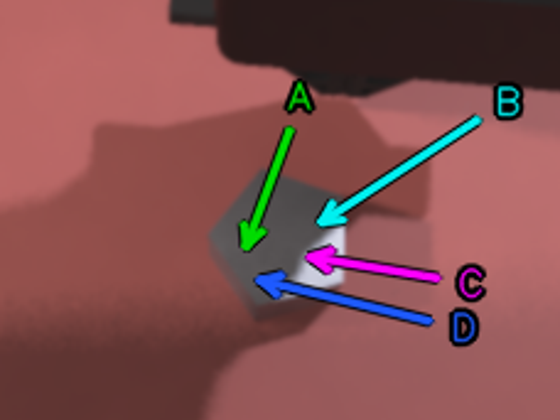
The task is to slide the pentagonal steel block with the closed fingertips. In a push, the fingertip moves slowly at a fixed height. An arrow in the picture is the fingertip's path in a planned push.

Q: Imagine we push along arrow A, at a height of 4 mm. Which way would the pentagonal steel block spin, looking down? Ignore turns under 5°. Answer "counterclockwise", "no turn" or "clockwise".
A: counterclockwise
